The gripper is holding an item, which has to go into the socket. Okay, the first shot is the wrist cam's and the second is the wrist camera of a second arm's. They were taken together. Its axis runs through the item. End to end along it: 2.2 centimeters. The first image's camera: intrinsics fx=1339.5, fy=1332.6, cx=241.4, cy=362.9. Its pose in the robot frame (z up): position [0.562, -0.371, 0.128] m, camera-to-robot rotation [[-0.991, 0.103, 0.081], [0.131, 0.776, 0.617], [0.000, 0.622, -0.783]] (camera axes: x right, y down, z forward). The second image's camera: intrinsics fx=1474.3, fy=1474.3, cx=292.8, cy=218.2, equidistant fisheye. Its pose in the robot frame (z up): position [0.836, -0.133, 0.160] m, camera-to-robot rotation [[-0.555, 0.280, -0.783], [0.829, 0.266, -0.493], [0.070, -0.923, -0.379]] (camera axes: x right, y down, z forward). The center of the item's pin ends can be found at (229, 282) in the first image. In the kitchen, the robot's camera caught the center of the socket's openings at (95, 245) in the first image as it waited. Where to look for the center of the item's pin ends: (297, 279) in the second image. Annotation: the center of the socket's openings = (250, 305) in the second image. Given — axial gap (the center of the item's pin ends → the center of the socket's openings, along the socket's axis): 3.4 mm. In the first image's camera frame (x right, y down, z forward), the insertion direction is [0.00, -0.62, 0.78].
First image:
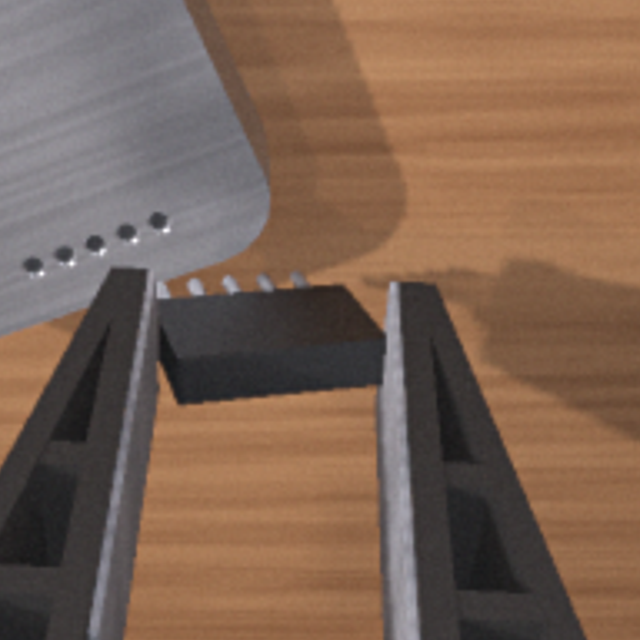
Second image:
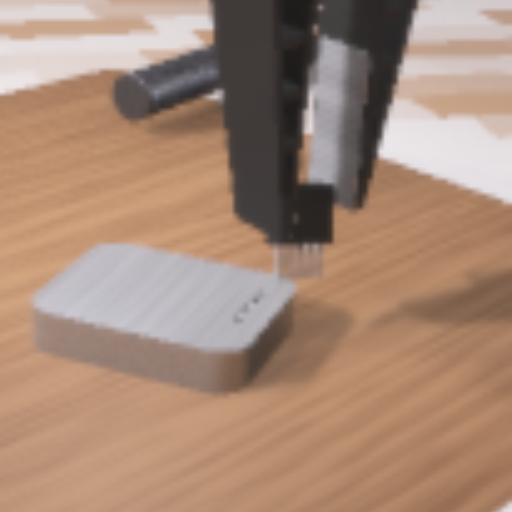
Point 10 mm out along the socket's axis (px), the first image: (86, 303)
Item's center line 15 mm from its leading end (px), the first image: (265, 340)
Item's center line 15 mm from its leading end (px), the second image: (300, 214)
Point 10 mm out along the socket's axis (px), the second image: (252, 265)
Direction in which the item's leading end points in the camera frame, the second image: [-0.04, 1.00, 0.06]
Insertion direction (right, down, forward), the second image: [-0.07, 0.92, 0.38]
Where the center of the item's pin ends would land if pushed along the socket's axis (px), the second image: (296, 292)
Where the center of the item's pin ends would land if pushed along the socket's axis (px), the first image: (229, 263)
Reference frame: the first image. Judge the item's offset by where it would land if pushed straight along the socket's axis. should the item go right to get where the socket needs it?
no
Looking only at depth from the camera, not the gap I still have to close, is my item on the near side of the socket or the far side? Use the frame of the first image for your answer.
It's on the far side.
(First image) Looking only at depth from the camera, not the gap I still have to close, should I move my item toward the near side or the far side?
Toward the near side.
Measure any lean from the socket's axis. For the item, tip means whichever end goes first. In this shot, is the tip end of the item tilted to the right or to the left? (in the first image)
It's tilted to the left.
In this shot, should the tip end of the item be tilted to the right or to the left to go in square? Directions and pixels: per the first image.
It should be tilted to the right.
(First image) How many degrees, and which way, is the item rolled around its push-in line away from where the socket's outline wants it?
24° clockwise.
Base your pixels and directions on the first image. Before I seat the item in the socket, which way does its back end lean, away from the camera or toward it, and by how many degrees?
Toward the camera, by 15 degrees.
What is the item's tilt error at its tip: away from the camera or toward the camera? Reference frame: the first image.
The tip is off by 15° away from the camera.
